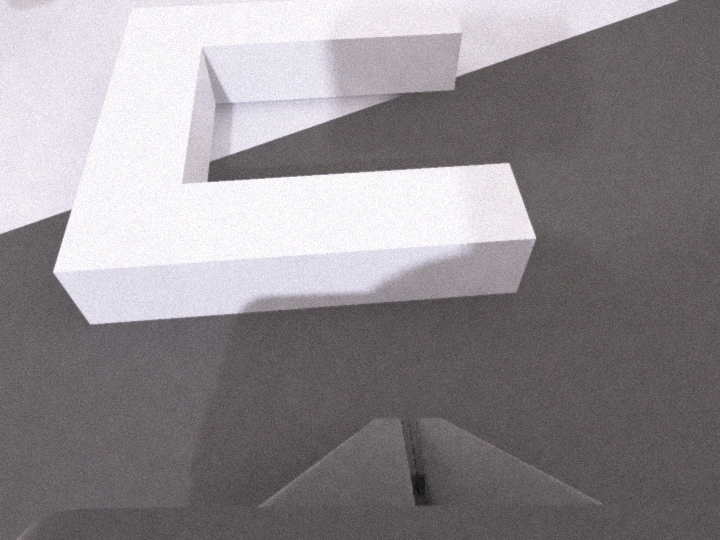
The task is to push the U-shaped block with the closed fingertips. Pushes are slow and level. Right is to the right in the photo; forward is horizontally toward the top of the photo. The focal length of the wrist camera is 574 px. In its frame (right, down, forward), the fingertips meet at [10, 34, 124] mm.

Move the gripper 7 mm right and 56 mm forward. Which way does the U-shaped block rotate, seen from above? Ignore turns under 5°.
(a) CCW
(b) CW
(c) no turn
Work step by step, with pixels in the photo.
The push goes from [408, 426] to [421, 229].
In the photo, it goes mostly up.
The center of mass is at [267, 133]. Projected to the push's height, it's at [270, 149].
The push's line passes right of the center of mass.
Pushing up, right of the center of mass, turns it counterclockwise.
Answer: a
